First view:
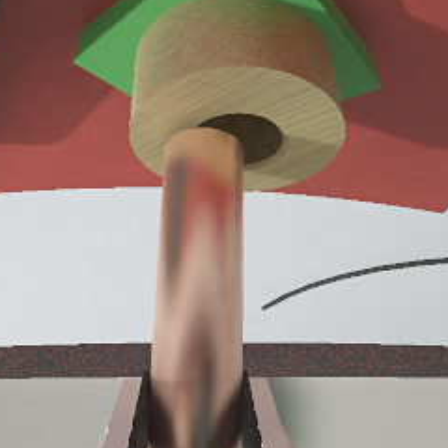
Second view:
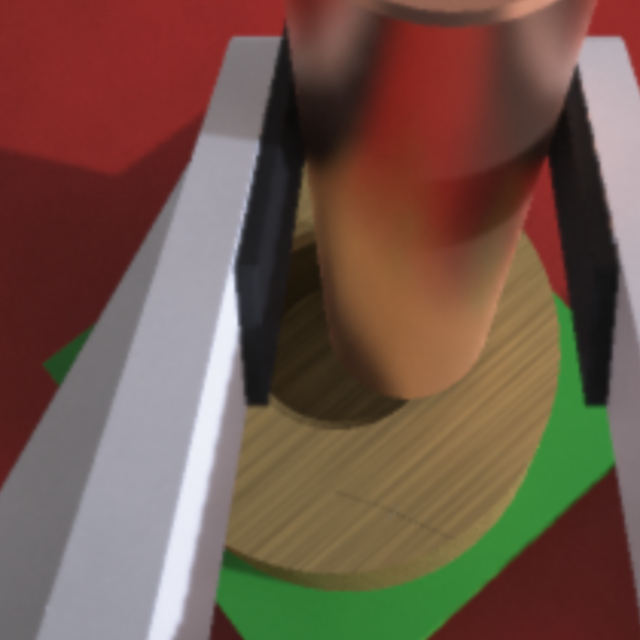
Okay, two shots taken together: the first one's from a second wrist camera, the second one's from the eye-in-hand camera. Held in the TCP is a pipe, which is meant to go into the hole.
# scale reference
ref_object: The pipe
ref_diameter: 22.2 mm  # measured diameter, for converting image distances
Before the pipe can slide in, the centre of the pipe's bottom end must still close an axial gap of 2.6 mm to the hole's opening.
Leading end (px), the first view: (204, 151)
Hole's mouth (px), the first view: (237, 144)
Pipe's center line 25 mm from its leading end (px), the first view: (201, 226)
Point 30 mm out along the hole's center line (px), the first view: (241, 234)
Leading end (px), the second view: (407, 317)
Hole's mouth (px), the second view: (339, 324)
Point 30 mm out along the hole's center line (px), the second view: (324, 259)
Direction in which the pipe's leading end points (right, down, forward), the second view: [-0.04, 0.40, 0.91]
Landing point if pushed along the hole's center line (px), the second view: (408, 322)
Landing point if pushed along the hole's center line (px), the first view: (204, 144)
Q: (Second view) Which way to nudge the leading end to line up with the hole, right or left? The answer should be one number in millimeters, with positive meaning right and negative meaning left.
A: -10
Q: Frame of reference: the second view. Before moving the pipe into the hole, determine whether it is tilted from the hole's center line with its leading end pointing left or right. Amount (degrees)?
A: 2° left
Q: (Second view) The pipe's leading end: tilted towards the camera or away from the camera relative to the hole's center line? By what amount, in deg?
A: 1° away
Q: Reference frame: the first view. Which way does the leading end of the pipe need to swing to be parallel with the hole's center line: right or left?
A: Left
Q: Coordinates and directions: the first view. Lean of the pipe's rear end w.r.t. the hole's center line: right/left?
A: Left
